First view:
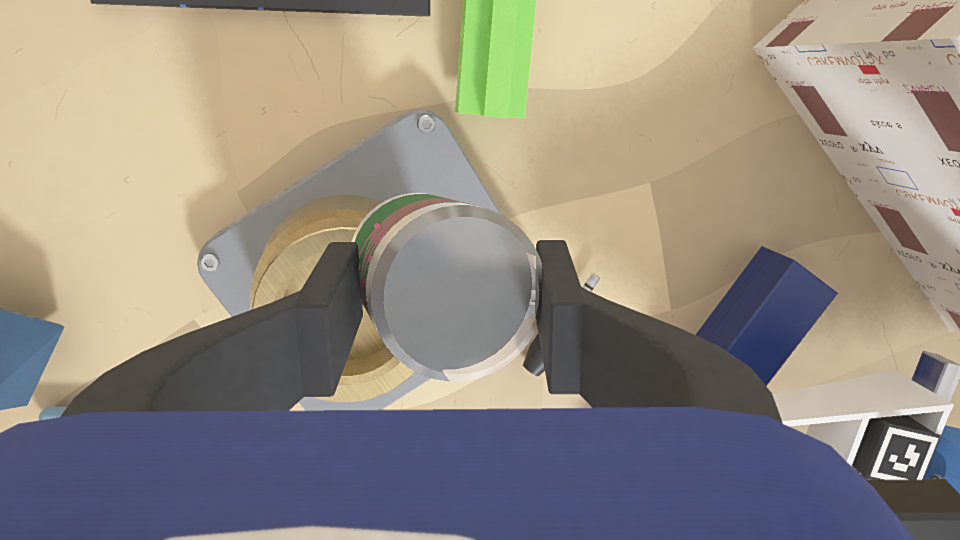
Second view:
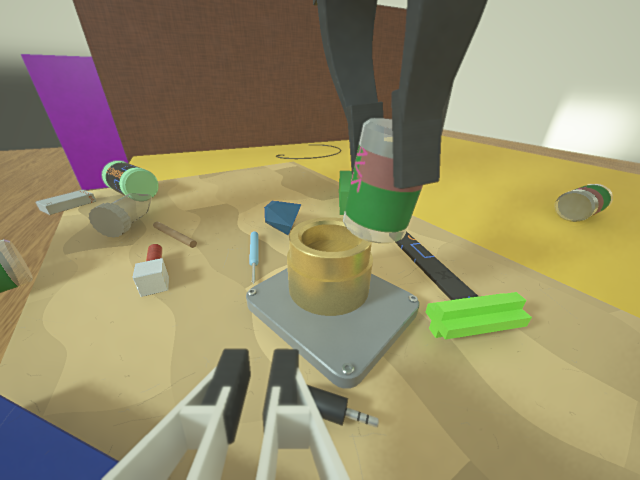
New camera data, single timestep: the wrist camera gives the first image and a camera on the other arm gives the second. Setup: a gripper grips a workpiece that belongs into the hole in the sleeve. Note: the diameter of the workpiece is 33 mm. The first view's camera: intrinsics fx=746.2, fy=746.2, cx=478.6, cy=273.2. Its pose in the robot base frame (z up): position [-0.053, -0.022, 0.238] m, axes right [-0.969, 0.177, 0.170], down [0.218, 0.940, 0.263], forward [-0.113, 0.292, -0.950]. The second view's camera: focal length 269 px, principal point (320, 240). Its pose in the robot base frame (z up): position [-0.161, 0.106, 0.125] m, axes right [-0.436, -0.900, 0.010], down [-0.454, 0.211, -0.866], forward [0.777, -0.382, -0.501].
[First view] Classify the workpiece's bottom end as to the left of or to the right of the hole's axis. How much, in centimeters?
1.93 cm right

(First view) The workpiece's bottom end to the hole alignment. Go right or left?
left

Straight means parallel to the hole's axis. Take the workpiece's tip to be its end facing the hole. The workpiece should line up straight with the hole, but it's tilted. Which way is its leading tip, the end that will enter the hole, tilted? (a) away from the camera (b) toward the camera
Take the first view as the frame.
a

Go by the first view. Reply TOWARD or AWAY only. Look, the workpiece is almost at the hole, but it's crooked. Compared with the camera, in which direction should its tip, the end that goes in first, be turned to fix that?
TOWARD

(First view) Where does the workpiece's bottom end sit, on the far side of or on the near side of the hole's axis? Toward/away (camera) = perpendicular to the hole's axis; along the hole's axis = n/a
near side

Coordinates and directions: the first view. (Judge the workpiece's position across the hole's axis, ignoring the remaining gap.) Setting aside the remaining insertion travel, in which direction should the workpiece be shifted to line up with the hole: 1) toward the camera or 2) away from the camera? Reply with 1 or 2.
2

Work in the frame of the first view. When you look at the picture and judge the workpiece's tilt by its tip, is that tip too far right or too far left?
The tip is too far left.

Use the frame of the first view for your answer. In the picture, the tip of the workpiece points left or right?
left
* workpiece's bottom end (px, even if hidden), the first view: (415, 259)
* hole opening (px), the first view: (347, 318)
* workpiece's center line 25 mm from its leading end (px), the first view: (435, 274)
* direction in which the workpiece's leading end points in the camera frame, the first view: [-0.25, -0.15, 0.96]
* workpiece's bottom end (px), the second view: (372, 228)
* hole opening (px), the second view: (330, 234)
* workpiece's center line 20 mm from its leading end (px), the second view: (382, 193)
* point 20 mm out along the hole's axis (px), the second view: (331, 202)
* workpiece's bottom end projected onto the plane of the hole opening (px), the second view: (370, 245)
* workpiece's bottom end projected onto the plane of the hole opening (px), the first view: (411, 249)

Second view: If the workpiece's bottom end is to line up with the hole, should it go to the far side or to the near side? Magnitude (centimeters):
0.90 cm to the far side

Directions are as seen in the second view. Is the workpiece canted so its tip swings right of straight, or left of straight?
Left

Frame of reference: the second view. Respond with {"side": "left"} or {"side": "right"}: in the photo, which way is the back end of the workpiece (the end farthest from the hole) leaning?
{"side": "right"}

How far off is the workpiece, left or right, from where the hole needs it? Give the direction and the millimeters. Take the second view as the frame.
23.2 mm right

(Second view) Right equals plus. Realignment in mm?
-23.2 mm
